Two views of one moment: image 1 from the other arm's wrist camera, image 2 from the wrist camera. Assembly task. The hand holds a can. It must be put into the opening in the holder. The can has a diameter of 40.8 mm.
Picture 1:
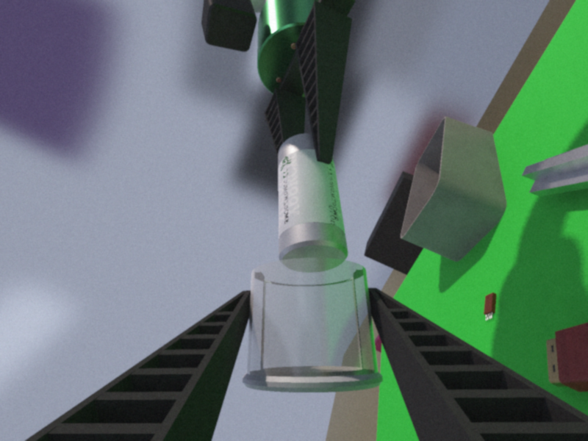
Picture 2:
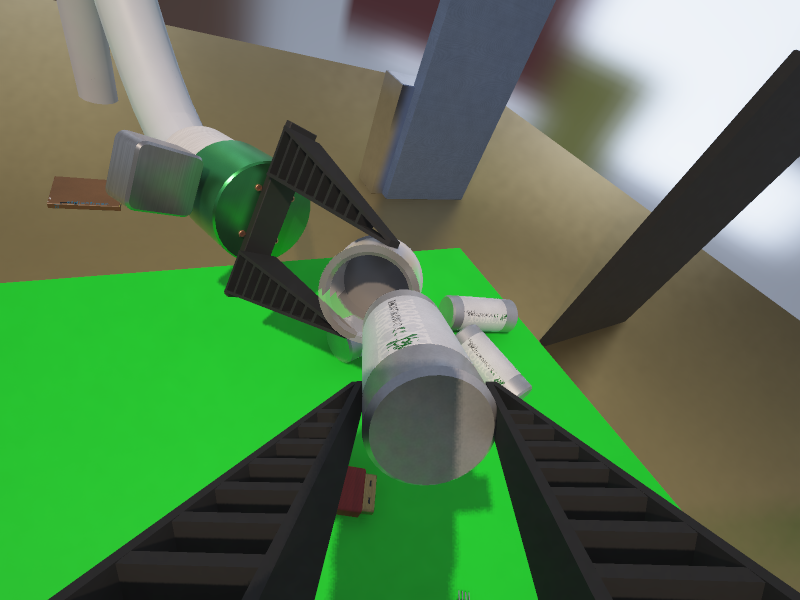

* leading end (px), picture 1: (313, 260)
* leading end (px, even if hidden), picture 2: (402, 327)
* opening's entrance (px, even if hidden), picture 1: (308, 274)

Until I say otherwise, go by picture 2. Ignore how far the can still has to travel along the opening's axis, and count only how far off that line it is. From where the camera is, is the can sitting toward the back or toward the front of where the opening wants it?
back

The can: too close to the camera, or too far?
Too far
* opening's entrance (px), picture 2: (368, 296)
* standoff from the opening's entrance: 14 mm
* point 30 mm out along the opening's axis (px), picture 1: (306, 219)
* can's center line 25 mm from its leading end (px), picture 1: (310, 224)
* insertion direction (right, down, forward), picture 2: [0.05, -0.25, 0.97]
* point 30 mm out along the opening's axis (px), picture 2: (360, 311)
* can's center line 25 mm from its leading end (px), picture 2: (408, 346)
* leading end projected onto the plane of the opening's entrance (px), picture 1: (314, 284)

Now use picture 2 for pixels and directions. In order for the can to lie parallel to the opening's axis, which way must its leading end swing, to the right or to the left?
right

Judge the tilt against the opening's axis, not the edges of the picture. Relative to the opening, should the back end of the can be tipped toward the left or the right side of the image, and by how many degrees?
Toward the left side, 9 degrees
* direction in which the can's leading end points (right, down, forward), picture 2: [-0.10, -0.29, 0.95]
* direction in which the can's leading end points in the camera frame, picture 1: [0.04, 0.84, -0.54]
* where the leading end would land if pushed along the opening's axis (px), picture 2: (403, 319)

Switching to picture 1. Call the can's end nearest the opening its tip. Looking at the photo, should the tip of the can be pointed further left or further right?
It should be pointed further left.

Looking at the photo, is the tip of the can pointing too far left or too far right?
It's pointing too far right.
